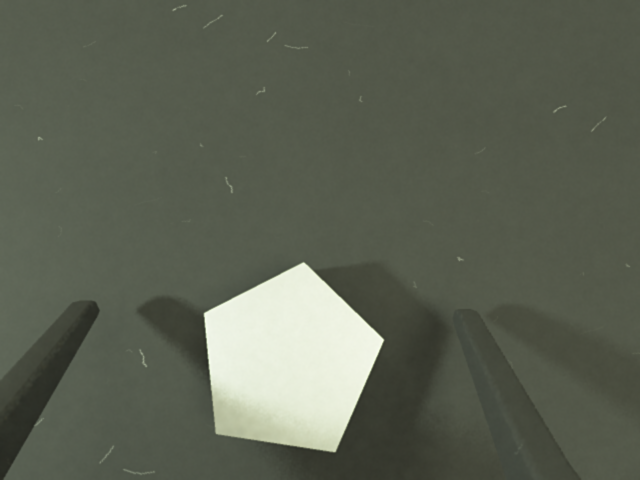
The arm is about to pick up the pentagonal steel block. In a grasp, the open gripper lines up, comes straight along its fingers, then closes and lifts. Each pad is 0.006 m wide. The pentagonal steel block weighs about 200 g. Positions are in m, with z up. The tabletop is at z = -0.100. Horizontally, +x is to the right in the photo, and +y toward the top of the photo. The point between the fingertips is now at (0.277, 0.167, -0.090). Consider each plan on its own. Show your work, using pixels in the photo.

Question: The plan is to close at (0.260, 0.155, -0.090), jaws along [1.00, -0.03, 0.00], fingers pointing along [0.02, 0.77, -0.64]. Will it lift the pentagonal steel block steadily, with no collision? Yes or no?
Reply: Open fingertips: (31, 346) and (398, 358)
Their height above the table: 0.010 m
Way in: clear.
The fingers overlap it by 0.013 m from their tips.
Width at the pads: 0.045 m
Once gripped, the pads press on it about 20° from head-on.
Weight: about 200 g
Center of mass: (290, 355)
The pads can hold that.
Answer: Yes

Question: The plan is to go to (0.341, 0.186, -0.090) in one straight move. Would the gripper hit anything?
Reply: Path of the gripper's tip: (277, 310) to (482, 251)
Height above the table: 0.010 m to 0.010 m
After 0.035 m, a finger hits the pentagonal steel block at (204, 313).
Answer: Yes.
